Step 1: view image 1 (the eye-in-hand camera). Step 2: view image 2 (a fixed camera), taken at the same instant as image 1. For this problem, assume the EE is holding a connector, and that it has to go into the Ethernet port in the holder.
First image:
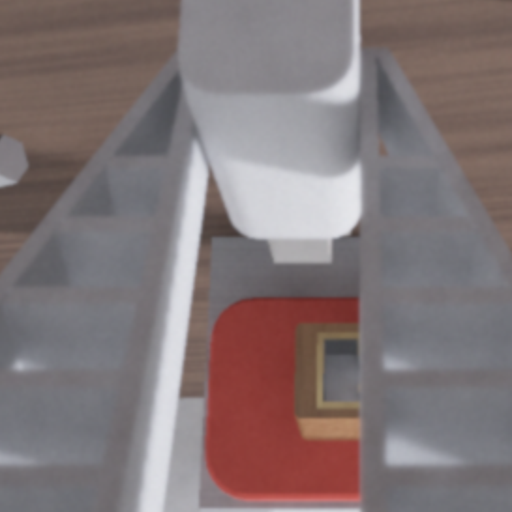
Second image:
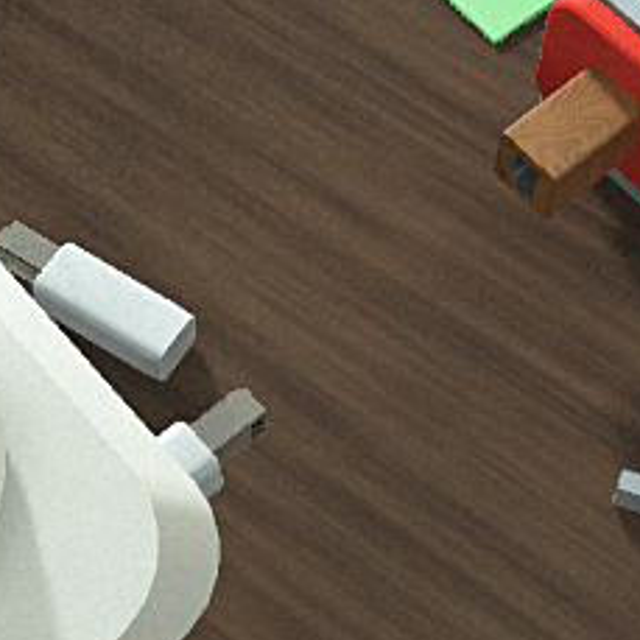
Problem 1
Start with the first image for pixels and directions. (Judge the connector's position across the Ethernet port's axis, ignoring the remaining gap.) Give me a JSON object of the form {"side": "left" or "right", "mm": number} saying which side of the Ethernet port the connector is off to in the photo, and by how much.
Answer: {"side": "left", "mm": 4}
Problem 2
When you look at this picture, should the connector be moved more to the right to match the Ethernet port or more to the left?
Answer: right
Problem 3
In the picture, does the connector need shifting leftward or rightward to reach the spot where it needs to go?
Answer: It needs shifting rightward.
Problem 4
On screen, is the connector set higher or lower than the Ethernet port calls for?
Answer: higher
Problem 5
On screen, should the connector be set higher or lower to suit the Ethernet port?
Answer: lower
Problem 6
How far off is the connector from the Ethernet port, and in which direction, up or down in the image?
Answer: 3 mm up
